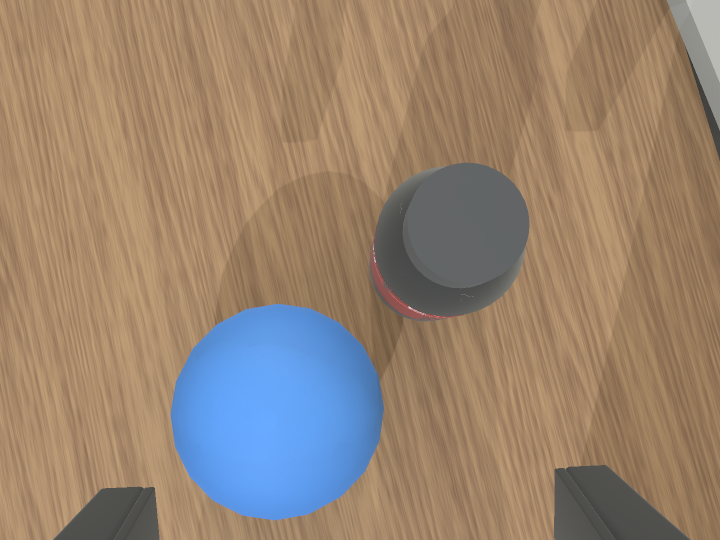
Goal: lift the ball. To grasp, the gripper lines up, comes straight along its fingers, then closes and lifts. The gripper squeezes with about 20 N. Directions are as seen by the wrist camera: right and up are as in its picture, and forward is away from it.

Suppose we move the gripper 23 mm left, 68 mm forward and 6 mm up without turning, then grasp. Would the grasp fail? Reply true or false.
false

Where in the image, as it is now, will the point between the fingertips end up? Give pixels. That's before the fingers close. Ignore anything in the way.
[280, 410]

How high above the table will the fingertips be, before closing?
39 mm
